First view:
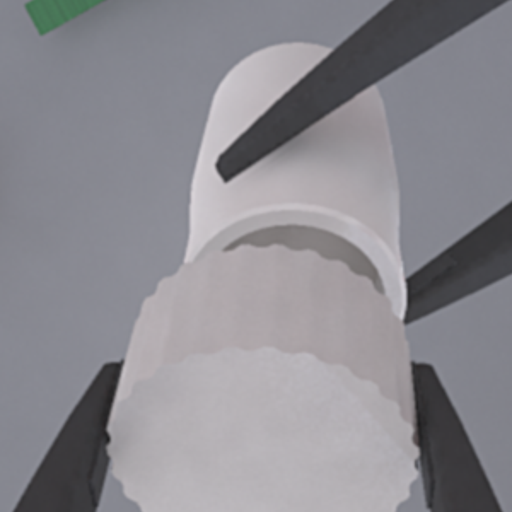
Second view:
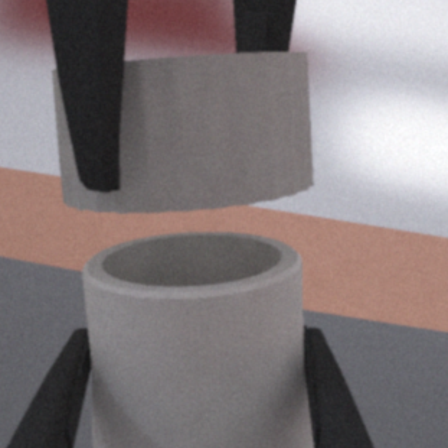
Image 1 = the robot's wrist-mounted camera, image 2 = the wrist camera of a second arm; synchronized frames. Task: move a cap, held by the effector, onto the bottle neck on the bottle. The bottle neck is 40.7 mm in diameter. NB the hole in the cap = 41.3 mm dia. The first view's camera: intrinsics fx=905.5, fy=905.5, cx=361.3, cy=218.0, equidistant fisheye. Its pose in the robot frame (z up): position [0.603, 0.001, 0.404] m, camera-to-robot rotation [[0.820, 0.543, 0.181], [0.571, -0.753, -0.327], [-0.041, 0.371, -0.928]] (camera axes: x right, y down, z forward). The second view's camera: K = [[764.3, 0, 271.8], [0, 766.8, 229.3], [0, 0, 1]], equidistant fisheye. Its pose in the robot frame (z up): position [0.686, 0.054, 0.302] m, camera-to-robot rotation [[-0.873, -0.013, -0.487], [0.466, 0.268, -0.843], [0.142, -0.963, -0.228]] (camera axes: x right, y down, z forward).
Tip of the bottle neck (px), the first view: (292,305)
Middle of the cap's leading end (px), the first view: (270,358)
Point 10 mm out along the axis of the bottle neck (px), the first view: (291,340)
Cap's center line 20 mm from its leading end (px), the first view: (263,445)
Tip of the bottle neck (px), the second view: (191,258)
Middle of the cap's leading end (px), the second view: (188,189)
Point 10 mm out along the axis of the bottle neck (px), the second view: (188,204)
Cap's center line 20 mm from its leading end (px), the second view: (181,82)
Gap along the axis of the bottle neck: 12 mm
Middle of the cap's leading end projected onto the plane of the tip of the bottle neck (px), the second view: (191,251)
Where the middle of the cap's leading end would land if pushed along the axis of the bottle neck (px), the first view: (272,317)
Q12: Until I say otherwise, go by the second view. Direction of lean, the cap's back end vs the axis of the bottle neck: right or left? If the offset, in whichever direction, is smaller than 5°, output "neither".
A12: neither
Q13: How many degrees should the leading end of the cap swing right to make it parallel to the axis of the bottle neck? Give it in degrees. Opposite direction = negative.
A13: -1
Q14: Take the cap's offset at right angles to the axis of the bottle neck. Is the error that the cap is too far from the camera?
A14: Yes
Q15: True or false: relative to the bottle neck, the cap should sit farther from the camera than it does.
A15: False
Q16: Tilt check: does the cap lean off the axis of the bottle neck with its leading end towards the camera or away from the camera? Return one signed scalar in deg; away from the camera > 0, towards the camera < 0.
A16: -3
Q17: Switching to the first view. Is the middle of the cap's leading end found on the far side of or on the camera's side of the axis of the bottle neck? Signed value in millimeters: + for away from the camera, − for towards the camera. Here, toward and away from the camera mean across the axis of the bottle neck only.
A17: 3
